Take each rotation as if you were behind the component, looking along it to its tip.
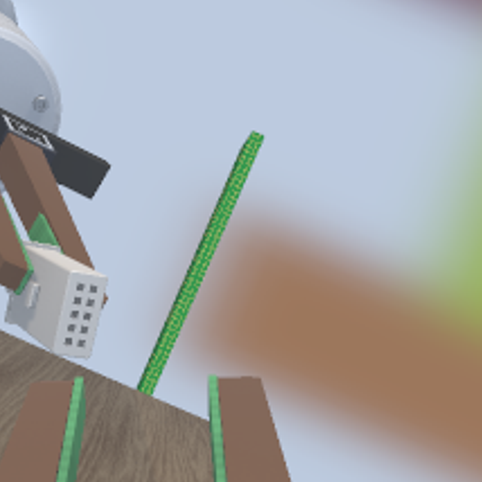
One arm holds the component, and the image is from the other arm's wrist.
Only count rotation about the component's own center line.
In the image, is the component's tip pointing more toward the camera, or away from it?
toward
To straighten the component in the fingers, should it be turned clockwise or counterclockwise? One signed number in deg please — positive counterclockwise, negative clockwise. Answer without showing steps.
13
